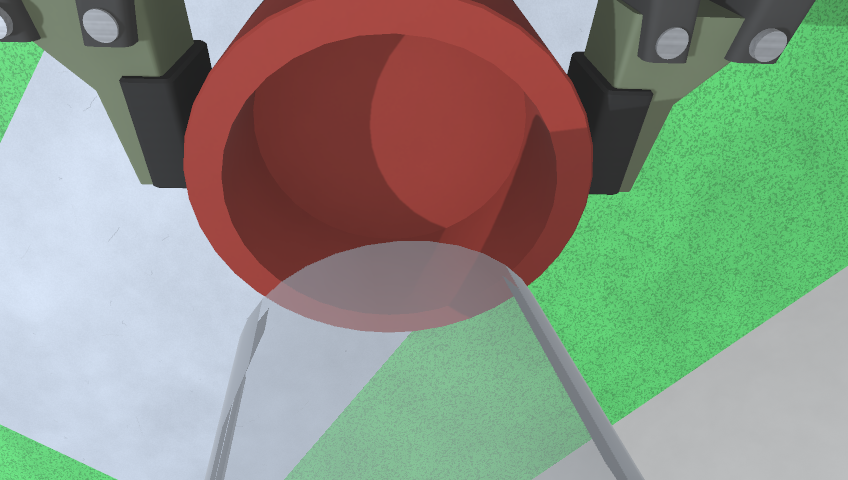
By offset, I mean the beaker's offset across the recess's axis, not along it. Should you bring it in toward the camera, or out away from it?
In toward the camera
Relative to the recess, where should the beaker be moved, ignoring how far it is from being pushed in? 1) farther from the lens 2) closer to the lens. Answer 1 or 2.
2
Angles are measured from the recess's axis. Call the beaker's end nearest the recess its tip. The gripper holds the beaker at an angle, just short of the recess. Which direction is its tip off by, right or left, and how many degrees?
Left, 6.7 degrees
